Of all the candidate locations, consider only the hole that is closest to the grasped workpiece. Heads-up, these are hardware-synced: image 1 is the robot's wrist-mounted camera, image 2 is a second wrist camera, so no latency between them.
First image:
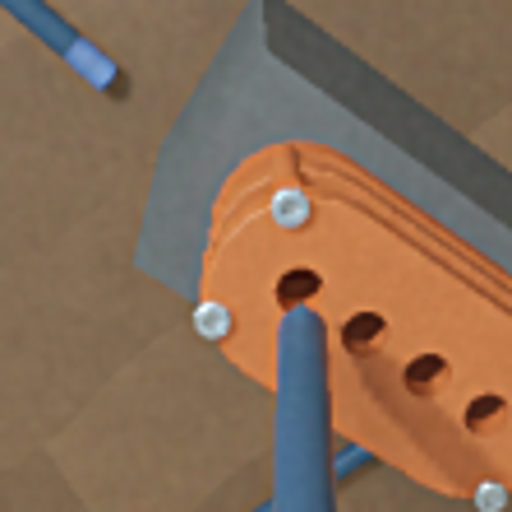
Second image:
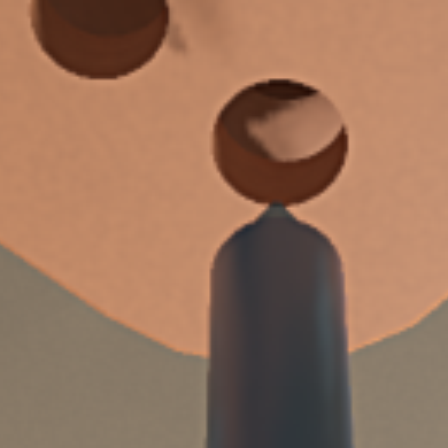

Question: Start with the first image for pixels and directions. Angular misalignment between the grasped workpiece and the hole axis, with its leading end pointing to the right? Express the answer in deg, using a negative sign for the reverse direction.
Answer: 2
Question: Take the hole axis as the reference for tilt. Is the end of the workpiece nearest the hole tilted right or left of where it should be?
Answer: right
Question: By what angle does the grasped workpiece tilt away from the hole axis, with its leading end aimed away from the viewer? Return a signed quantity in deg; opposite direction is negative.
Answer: -2
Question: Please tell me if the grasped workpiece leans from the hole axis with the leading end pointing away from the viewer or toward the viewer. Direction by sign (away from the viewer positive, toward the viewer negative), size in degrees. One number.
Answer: -2
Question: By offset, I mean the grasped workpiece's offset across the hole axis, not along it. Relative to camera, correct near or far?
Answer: Far
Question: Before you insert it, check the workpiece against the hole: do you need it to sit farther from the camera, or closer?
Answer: Farther
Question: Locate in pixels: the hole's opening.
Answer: (300, 291)
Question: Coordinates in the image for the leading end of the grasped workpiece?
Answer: (302, 304)
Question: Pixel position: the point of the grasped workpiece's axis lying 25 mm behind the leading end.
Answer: (303, 376)
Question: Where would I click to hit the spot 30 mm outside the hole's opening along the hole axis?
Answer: (309, 368)
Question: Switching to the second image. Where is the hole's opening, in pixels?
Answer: (279, 143)
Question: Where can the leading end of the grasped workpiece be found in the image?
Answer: (275, 206)
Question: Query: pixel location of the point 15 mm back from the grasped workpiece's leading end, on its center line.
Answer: (277, 319)
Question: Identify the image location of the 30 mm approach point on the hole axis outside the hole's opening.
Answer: (261, 385)
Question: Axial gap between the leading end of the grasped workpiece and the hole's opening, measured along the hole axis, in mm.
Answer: 7.2 mm
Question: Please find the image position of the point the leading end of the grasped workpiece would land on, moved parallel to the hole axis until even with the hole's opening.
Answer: (279, 154)
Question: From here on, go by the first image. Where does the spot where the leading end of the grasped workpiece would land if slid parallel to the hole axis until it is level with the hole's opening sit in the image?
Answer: (300, 287)
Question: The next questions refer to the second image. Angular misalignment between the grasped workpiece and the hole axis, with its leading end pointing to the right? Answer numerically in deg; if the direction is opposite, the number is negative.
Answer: -2
